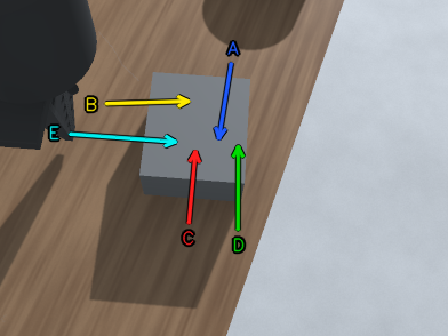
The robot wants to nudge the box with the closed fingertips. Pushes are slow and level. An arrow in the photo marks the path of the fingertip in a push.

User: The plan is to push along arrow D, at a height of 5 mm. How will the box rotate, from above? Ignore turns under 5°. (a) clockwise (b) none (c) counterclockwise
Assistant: c
